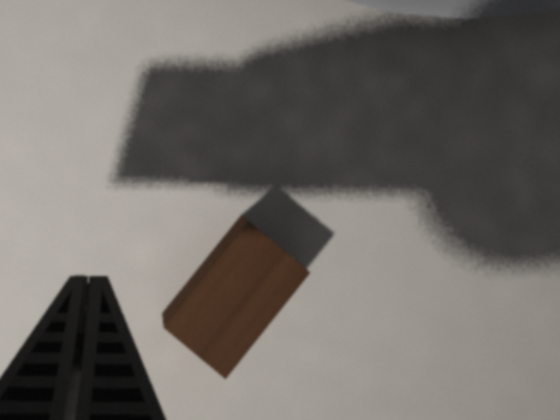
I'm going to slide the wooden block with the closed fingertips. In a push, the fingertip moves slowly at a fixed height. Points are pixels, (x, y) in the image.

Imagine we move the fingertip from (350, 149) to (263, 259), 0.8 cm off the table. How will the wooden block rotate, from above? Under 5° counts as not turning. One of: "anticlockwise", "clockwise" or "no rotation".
no rotation
